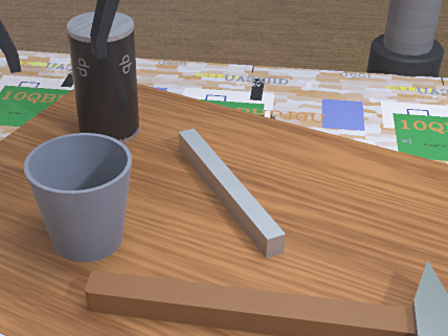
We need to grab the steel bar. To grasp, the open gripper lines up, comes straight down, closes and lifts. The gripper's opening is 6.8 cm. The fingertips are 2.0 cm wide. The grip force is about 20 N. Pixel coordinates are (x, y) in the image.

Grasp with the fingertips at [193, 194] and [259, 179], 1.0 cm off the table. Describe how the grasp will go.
It's held firmly, and lifts cleanly.
